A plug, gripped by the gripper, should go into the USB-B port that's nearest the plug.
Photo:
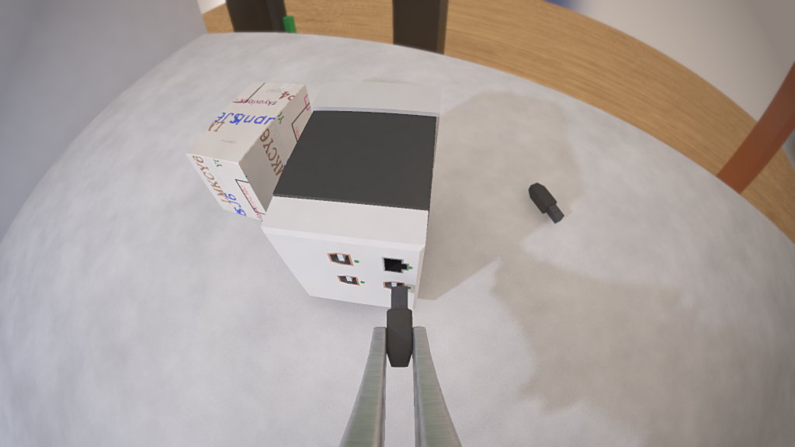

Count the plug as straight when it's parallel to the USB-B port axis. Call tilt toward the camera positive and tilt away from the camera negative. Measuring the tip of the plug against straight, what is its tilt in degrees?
-7°
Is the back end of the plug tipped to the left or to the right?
right
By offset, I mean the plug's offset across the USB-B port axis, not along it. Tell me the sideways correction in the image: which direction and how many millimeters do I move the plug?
Left, 2.7 mm
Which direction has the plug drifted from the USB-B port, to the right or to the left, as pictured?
It has drifted to the right.
